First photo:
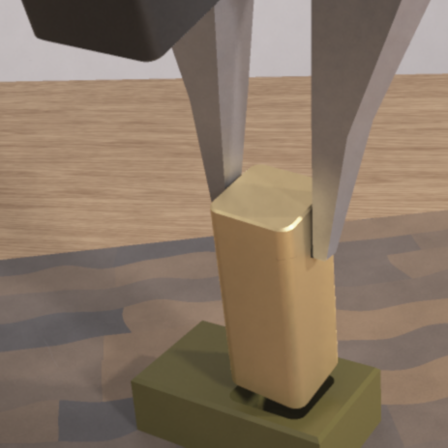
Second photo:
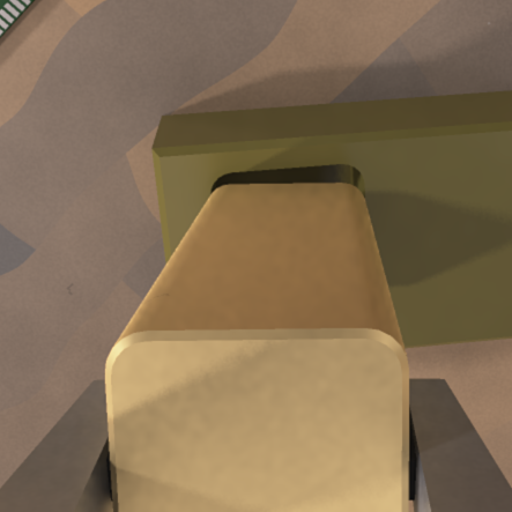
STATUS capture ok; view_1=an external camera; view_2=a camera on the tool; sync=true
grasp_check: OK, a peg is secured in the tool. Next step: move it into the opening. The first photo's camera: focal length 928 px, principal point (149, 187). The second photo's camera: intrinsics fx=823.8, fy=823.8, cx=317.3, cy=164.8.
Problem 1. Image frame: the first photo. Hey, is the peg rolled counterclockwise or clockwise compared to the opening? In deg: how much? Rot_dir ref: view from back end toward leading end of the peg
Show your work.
Across its leading end, its midline runs from (251, 357) to (320, 384)
Matched to the opening, that would run from (250, 358) to (320, 383)
So it's rolled about 2° clockwise
Final answer: Clockwise, 2°
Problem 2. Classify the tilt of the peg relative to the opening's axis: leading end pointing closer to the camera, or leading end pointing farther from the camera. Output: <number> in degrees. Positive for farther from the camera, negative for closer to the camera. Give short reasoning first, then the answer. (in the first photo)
If it were straight, the peg would be seen about 56° from end-on
It's seen about 45° from end-on
Its back end leans 56 - 45 = 11° closer to the camera, so its leading end points farther from the camera
Final answer: +11
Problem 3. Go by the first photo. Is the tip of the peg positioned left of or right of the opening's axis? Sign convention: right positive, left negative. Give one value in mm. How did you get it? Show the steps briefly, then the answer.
Leading end at (285, 370), opening at (282, 387)
Gap along the axis ≈ 8.4 mm
Pushed straight in, it lands at (286, 387)
Its miss has a component of 3.9 px right
Scale that way ≈ 2.4 px/mm
Offset = 3.9 / 2.4 = 1.6 mm
Final answer: +1.6
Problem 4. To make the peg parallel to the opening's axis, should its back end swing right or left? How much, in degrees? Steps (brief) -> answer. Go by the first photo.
Leading end at (285, 370)
50 mm back along its center line: (277, 278)
If it were straight, that would be at (278, 264)
The difference has a component of 2.4 px left
At about 2.57 px/mm, that's 2.4 / 2.57 = 0.9 mm
Its back end leans asin(0.9 / 50) = 1° that way, so its leading end points right
Final answer: Right, 1°
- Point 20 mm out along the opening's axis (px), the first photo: (279, 347)
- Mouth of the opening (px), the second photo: (291, 239)
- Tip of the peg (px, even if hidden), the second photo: (287, 259)
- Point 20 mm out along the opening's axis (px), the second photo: (297, 279)
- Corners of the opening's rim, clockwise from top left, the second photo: (208, 174), (364, 162), (368, 299), (222, 312)
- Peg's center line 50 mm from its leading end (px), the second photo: (276, 345)
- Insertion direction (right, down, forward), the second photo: [-0.09, -0.33, 0.94]
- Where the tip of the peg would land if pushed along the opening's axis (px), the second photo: (285, 243)
